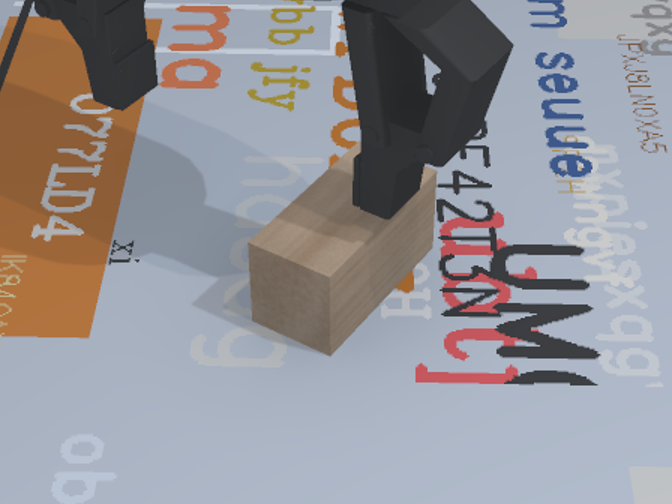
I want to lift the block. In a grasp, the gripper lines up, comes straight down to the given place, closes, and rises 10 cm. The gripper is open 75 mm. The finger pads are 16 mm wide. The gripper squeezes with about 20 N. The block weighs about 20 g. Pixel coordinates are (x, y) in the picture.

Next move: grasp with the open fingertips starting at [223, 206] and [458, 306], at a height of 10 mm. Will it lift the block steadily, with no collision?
Yes.
